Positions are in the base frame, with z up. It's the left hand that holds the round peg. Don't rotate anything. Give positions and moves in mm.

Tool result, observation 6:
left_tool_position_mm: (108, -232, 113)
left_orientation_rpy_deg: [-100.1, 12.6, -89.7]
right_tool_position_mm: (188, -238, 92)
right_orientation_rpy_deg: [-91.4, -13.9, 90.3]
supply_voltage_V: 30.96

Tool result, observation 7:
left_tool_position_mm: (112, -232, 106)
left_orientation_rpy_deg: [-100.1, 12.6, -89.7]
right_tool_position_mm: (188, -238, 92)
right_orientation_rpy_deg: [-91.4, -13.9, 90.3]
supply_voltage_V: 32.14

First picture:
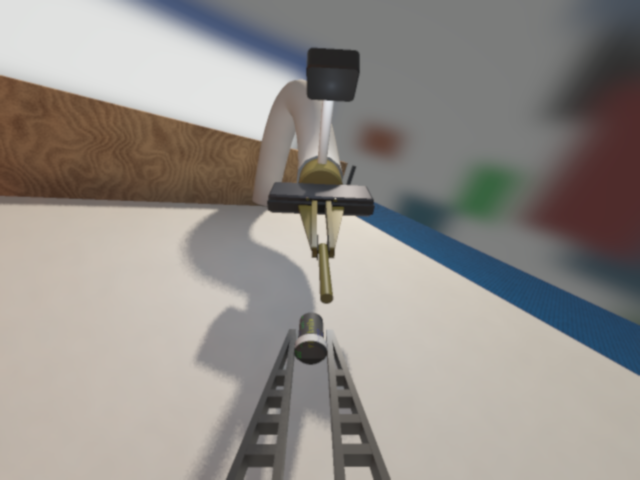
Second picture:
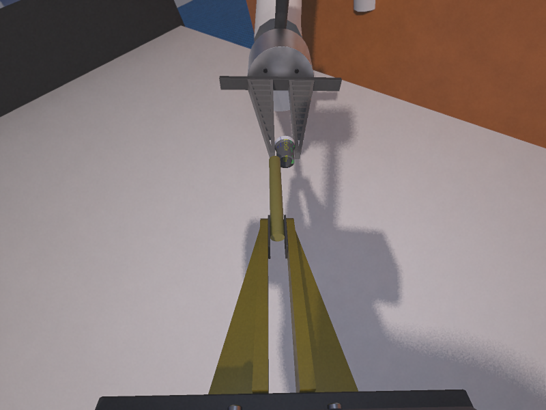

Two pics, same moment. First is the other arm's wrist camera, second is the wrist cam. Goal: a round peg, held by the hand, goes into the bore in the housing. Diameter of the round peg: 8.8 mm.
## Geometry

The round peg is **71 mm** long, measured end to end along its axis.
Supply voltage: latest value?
32.14 V
